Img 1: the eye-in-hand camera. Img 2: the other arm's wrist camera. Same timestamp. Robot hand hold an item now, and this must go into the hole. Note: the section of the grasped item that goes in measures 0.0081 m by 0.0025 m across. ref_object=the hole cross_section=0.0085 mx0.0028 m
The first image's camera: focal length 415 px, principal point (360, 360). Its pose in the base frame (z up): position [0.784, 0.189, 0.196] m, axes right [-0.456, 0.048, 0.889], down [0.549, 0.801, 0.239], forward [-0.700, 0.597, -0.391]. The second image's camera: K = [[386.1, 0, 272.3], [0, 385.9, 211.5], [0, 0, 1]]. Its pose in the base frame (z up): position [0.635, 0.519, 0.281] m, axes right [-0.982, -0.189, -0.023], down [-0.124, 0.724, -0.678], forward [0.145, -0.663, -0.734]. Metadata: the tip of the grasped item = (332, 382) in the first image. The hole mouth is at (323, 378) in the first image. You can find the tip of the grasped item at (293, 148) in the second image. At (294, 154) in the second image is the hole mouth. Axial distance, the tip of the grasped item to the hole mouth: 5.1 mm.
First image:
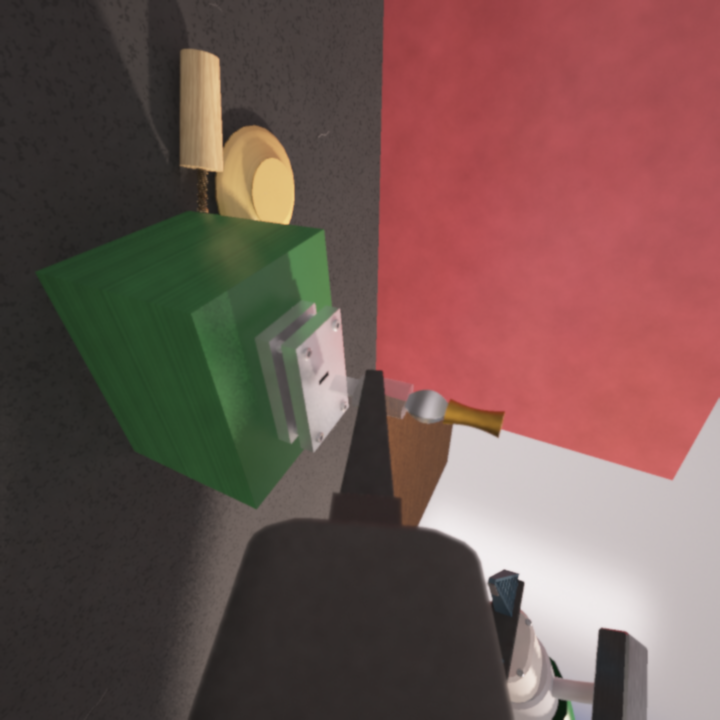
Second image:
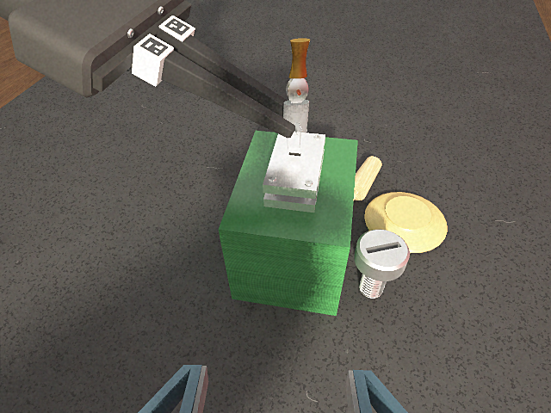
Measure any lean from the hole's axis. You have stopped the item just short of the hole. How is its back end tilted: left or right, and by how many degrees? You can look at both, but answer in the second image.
Right, 2°
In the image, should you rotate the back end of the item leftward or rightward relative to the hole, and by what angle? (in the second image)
Leftward, 2°
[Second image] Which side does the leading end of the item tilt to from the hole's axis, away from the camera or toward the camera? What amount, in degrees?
toward, 2 degrees
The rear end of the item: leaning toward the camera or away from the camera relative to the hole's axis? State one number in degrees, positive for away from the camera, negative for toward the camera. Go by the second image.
2
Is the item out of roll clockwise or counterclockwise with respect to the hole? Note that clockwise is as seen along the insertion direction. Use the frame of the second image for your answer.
counterclockwise
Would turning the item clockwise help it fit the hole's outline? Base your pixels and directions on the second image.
Yes.
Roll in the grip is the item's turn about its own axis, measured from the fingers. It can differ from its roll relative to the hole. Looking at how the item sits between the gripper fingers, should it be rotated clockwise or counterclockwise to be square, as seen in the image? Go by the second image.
Clockwise
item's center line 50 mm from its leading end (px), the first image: (441, 409)
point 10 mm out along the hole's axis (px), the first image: (343, 383)
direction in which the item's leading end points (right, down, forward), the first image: [-0.90, -0.19, 0.39]
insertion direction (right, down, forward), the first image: [-0.89, -0.24, 0.39]
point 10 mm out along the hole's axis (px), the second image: (295, 142)
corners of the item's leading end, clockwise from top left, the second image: (287, 148), (298, 147), (299, 149), (288, 150)
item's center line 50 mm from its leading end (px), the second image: (297, 80)
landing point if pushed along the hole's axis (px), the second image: (293, 154)
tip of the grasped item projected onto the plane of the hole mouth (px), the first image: (323, 380)
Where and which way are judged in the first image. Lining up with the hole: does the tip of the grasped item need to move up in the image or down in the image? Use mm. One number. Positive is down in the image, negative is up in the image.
-1.0
